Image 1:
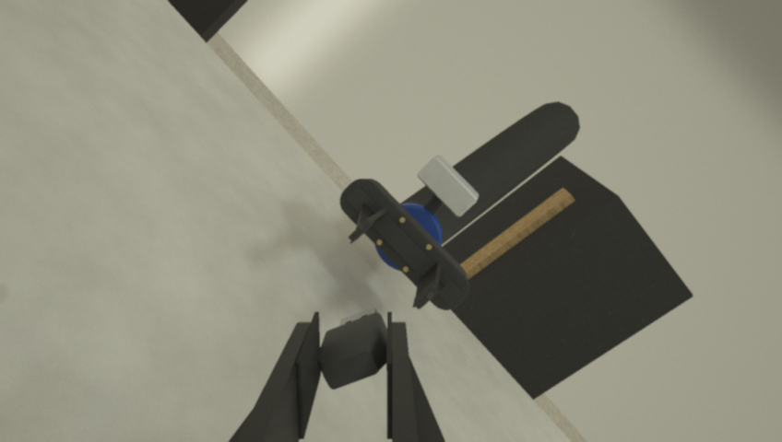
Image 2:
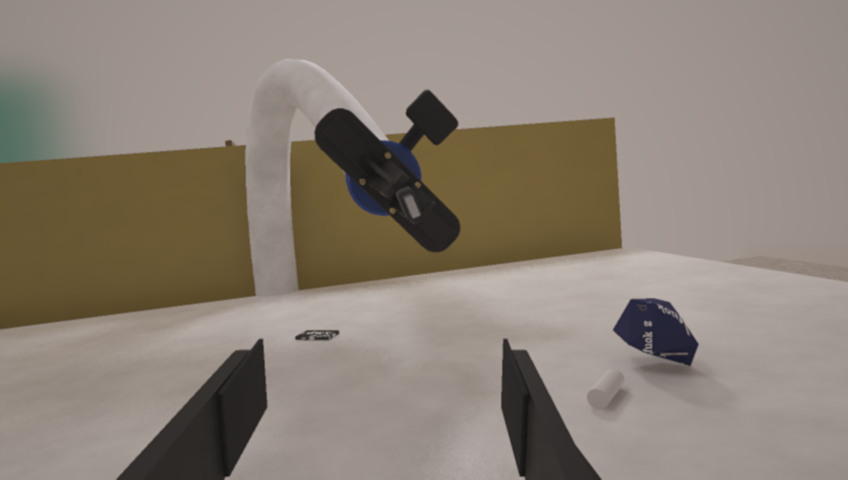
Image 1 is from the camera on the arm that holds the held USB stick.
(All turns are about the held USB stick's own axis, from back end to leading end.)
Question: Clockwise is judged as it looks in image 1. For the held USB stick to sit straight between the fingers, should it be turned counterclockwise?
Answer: No
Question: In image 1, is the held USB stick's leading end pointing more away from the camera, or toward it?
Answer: Away
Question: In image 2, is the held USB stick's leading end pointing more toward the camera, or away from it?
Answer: Toward
